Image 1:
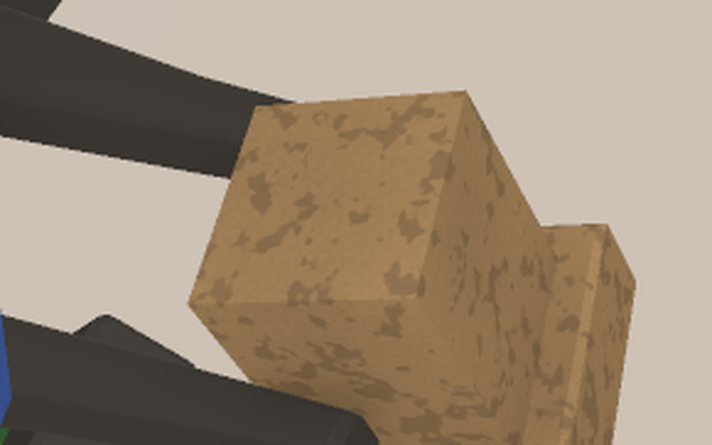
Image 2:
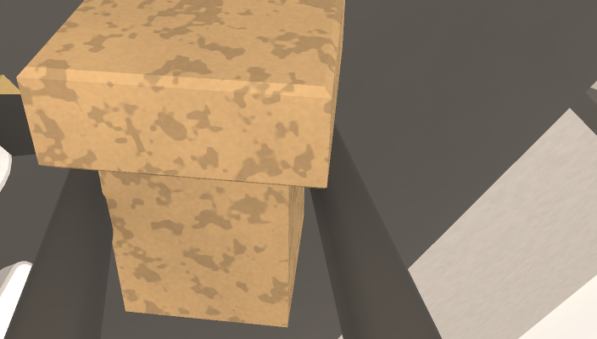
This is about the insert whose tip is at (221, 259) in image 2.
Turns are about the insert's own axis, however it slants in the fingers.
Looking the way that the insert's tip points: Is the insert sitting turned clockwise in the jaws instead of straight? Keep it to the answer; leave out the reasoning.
yes

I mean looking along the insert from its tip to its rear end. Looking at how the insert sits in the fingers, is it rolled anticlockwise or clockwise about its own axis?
anticlockwise
